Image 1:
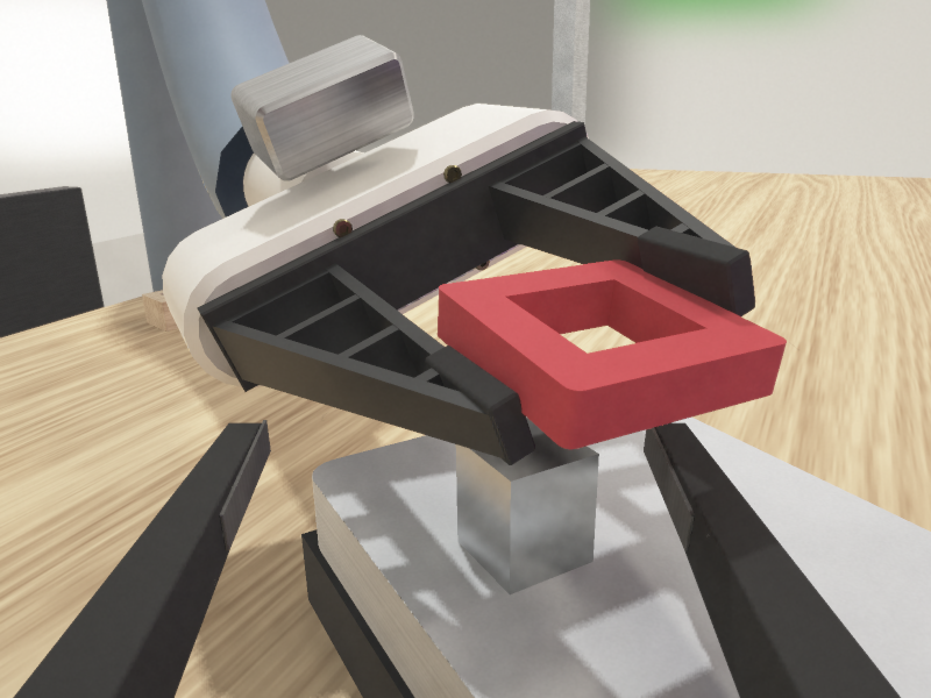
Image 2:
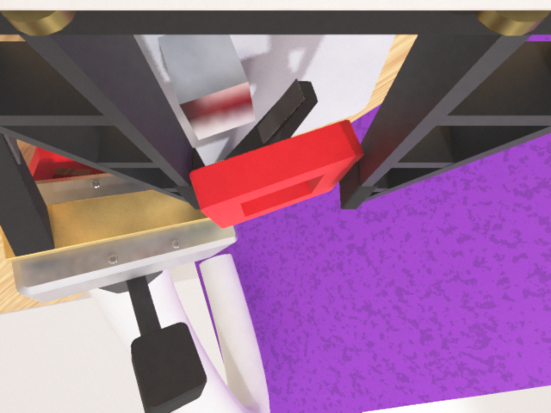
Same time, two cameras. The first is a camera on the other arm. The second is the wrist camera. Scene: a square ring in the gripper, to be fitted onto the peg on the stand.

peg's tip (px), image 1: [525, 445]
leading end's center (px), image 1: [595, 362]
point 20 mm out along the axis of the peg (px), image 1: [527, 351]
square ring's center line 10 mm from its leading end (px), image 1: [602, 312]
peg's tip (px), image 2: [221, 113]
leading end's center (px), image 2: [269, 169]
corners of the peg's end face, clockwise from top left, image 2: [179, 104], [248, 81], [255, 120], [198, 139]
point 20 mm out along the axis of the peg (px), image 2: [241, 168]
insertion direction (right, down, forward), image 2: [-0.34, -0.90, 0.28]
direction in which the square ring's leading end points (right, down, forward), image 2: [-0.34, -0.93, 0.15]
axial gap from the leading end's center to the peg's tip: 0.0191 m
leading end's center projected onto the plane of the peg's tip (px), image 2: [250, 120]
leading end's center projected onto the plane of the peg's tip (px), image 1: [590, 454]
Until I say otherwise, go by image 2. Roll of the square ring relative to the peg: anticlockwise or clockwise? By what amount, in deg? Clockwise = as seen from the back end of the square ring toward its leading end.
clockwise, 2.0°
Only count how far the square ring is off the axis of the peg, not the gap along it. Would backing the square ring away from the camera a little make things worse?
Yes
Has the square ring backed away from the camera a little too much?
Yes
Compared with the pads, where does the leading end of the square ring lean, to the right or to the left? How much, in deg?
left, 20.1°
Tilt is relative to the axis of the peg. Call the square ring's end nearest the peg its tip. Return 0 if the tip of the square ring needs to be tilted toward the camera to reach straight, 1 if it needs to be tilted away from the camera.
1
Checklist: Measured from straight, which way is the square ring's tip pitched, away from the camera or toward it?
The tip is pitched 7.2° toward the camera.
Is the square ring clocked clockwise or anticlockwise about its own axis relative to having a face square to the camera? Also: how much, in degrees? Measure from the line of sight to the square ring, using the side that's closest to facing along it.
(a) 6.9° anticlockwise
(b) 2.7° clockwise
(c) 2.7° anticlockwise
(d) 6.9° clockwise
d
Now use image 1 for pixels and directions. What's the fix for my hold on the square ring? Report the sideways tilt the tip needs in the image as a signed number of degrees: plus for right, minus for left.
4.4°
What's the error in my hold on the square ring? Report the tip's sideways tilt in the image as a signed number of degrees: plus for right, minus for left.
-4.4°
